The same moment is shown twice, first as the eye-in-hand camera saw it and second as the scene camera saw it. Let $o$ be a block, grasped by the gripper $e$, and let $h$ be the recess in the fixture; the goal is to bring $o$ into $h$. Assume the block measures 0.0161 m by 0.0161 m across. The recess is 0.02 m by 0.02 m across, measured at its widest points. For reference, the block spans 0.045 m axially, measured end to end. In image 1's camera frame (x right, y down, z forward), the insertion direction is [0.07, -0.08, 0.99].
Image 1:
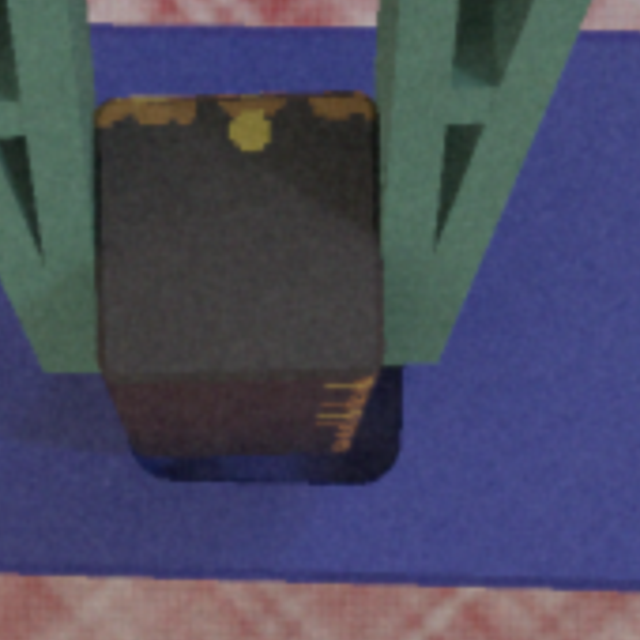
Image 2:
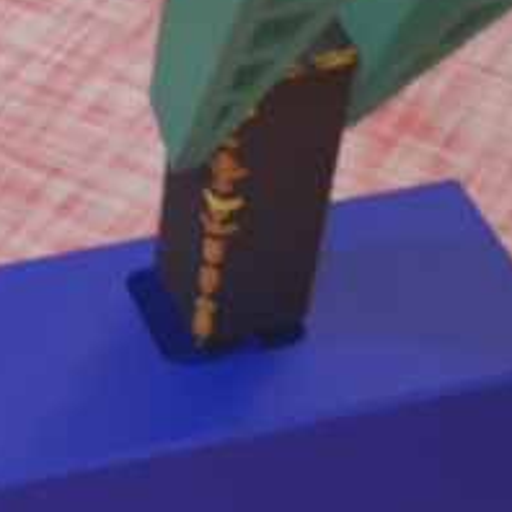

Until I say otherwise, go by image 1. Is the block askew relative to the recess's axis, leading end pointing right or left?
left

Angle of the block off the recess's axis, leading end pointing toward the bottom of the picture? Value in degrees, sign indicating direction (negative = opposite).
6

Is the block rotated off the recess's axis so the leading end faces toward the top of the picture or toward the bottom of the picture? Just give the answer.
down

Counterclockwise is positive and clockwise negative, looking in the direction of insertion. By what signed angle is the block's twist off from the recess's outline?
+3°

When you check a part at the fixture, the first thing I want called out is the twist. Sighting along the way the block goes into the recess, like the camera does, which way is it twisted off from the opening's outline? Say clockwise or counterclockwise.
counterclockwise

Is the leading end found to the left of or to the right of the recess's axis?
left

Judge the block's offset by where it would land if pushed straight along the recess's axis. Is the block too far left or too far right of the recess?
left

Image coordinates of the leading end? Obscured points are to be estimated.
(239, 344)

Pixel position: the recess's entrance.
(266, 346)

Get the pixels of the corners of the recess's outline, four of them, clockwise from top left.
(133, 205), (408, 210), (400, 487), (126, 480)

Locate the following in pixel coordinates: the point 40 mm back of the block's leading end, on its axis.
(238, 250)

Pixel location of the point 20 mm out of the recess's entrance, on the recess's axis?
(258, 336)

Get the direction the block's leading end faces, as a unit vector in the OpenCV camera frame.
[0.03, 0.03, 1.00]

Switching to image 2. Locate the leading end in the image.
(229, 291)

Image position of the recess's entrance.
(214, 306)

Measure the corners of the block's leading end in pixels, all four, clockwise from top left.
(155, 265), (259, 238), (306, 317), (198, 346)

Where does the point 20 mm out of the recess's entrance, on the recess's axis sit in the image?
(229, 187)

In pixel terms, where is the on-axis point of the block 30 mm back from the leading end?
(255, 122)

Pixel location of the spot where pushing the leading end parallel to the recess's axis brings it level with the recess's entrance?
(228, 304)

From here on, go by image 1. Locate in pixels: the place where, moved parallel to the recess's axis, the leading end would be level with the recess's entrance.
(240, 345)
